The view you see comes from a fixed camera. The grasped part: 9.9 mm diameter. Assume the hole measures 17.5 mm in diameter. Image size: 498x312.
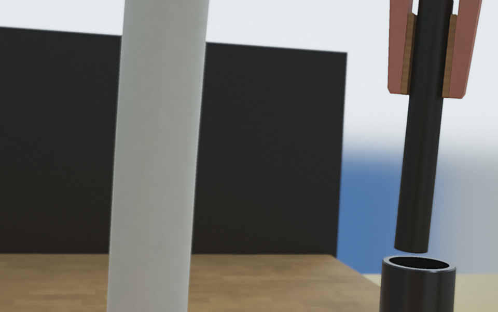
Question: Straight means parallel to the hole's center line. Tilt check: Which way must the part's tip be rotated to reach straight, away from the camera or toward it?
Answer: The tip must be rotated 3° toward the camera.

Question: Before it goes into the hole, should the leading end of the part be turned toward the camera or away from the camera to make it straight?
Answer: toward

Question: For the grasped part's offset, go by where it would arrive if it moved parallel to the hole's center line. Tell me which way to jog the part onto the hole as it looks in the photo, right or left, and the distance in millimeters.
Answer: Right, 3 millimeters

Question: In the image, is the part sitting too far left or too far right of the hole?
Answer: Left

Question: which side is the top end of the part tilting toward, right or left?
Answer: right

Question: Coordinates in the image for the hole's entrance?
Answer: (418, 262)

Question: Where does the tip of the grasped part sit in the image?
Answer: (410, 249)

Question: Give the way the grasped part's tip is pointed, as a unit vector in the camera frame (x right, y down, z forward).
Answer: [-0.08, 0.99, 0.10]

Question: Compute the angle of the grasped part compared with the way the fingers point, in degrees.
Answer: 0°

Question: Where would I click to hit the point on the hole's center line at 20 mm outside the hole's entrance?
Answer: (422, 194)

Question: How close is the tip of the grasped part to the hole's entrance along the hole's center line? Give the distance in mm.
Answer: 4 mm

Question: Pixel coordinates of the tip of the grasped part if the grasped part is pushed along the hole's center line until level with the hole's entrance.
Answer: (410, 261)

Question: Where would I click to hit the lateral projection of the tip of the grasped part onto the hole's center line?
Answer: (419, 250)
